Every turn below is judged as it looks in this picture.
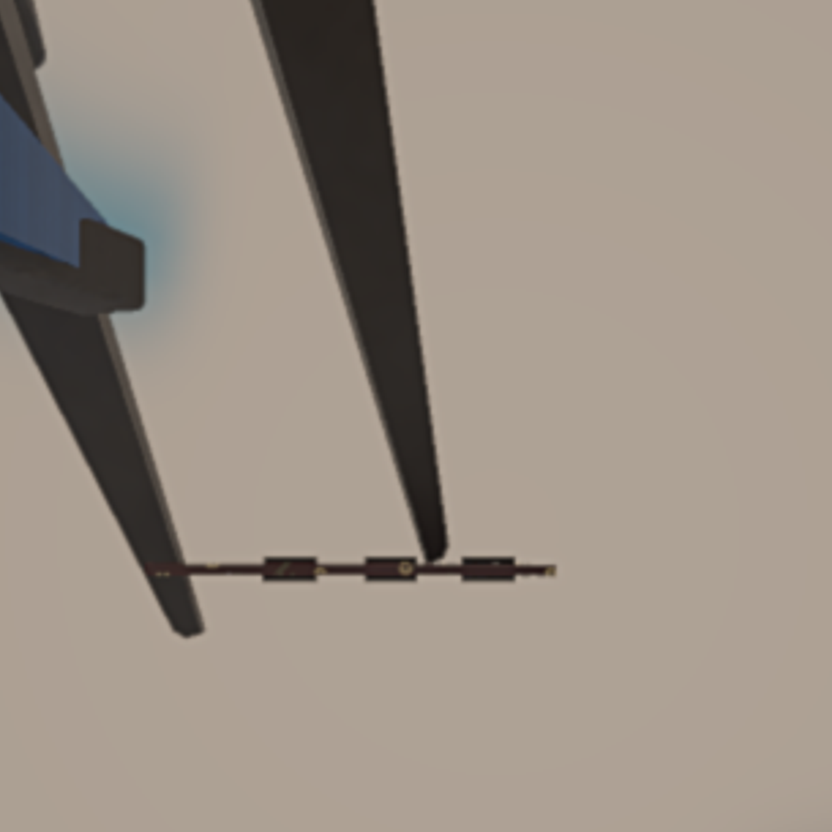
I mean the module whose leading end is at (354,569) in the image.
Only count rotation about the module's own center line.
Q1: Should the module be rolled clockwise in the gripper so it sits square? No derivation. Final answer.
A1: No
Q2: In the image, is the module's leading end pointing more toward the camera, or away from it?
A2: Toward
